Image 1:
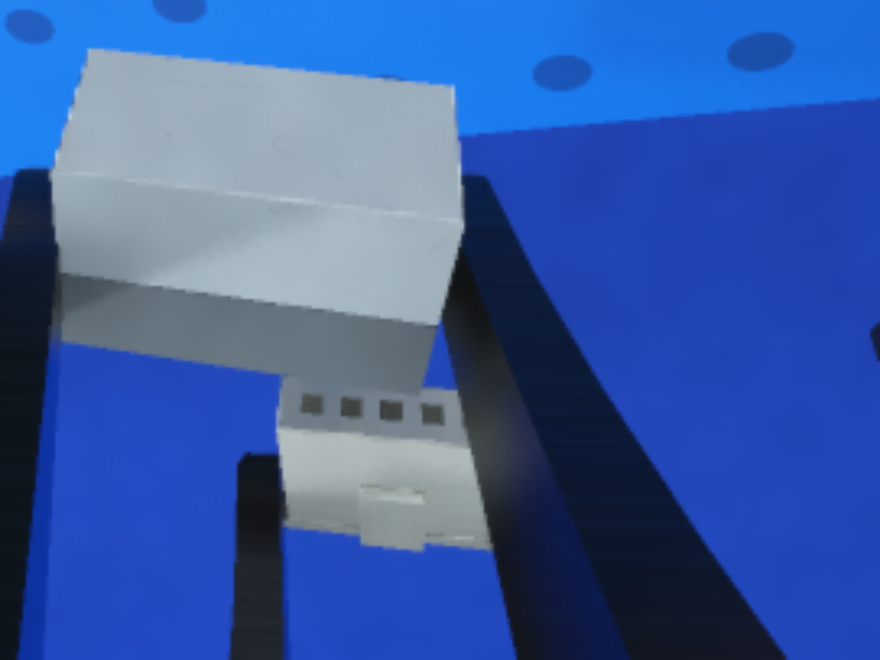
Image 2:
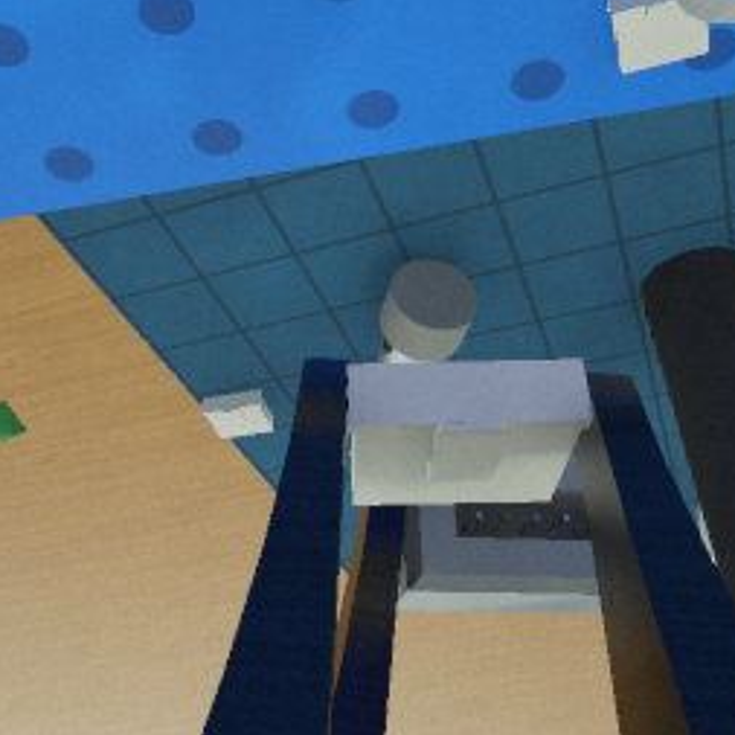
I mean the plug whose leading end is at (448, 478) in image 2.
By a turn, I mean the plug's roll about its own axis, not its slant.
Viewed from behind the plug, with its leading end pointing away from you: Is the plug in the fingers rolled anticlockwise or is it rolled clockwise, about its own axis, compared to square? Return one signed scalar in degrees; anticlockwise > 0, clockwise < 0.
5
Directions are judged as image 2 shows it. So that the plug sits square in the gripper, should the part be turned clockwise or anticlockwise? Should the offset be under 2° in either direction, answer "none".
clockwise
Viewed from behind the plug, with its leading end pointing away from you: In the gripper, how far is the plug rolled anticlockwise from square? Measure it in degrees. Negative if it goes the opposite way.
5
